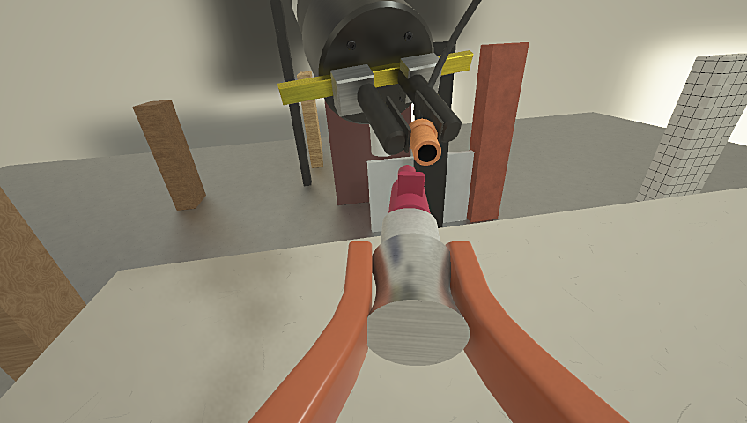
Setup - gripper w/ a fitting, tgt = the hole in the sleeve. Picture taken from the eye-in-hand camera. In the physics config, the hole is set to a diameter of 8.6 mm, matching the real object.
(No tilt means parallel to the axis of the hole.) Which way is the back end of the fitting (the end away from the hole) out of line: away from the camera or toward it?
Toward it
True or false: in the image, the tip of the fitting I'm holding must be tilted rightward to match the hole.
False
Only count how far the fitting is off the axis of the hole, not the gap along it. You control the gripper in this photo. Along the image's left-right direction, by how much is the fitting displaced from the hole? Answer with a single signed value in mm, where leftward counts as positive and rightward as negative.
+11 mm
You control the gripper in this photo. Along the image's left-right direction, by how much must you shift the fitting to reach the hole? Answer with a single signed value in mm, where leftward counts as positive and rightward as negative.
-11 mm
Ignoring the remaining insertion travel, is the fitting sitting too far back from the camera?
Yes.
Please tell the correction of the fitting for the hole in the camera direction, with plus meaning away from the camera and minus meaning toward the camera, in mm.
-5 mm
